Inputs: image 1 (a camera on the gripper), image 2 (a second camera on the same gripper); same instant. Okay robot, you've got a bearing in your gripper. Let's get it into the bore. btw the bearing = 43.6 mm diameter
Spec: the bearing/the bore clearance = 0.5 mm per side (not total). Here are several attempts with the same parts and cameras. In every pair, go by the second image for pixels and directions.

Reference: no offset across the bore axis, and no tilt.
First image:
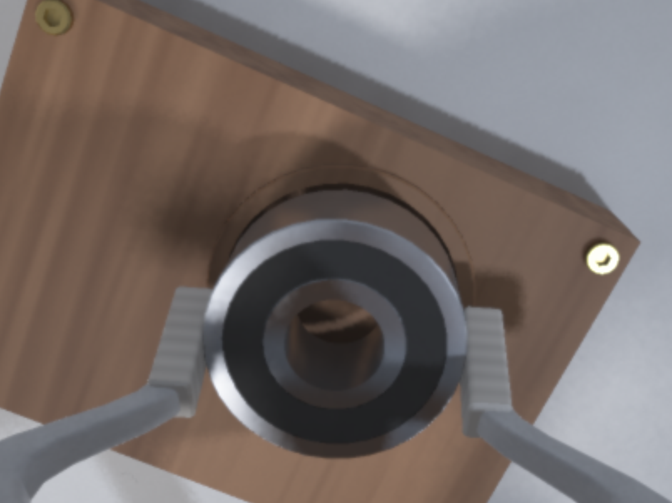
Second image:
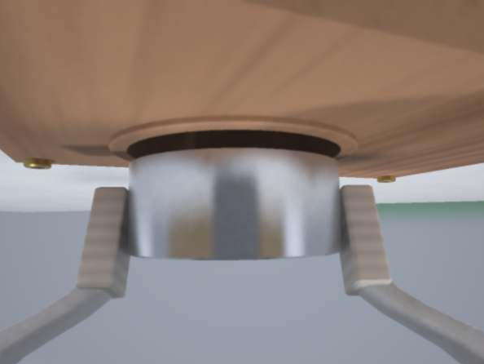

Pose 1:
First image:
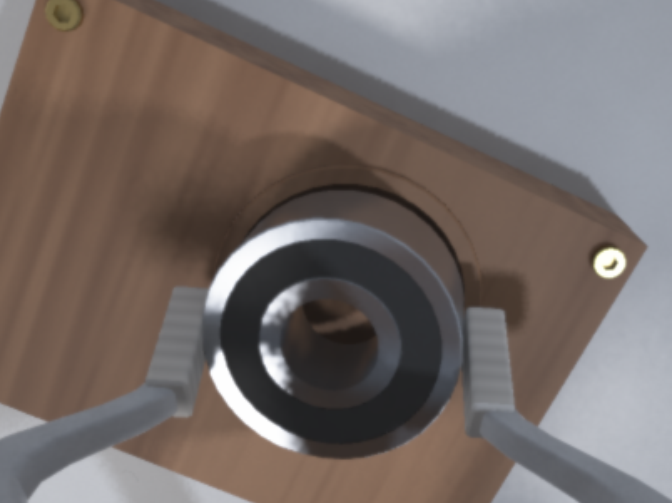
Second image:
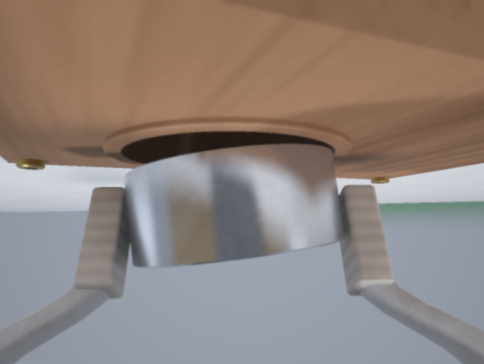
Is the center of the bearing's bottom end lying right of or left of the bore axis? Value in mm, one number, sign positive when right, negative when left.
0

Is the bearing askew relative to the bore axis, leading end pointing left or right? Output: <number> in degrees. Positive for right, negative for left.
-6.7

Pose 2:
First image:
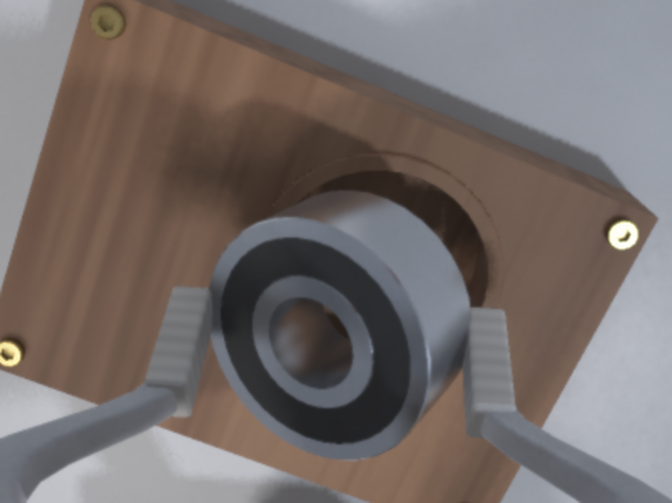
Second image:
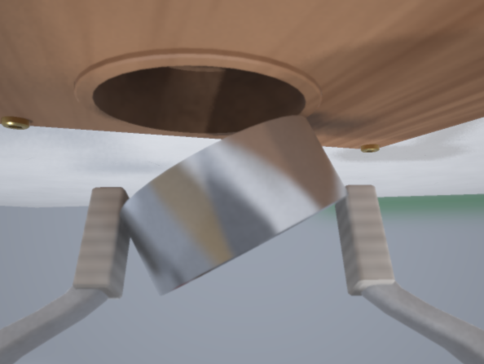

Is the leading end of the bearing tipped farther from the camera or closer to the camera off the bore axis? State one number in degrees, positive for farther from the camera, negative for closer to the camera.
5.1

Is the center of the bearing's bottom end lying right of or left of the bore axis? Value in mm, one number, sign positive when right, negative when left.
3

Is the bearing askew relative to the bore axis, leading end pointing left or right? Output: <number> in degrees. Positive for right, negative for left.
-27.0

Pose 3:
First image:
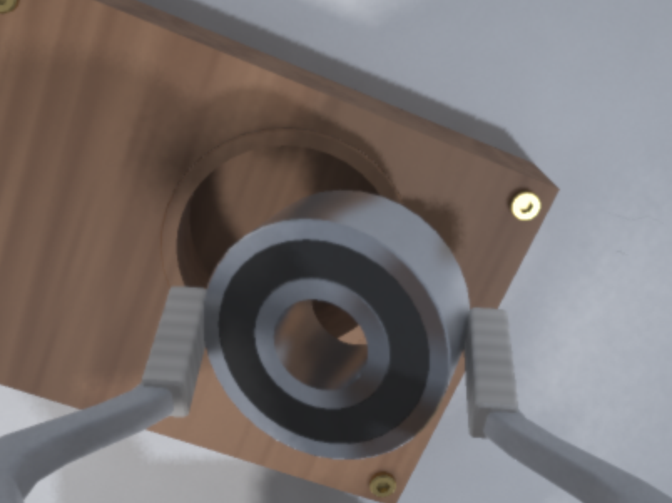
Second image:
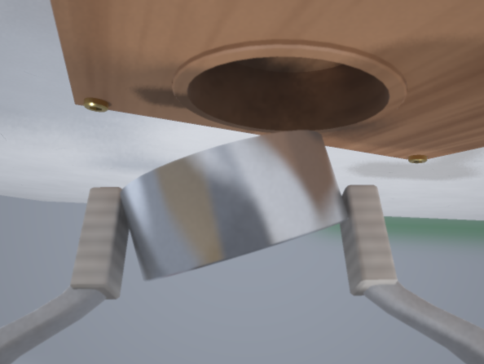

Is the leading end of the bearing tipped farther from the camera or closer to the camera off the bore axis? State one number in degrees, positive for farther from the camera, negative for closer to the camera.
-0.6

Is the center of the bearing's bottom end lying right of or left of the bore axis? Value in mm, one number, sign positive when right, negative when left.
-13

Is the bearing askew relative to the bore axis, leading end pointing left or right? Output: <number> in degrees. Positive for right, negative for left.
-20.5
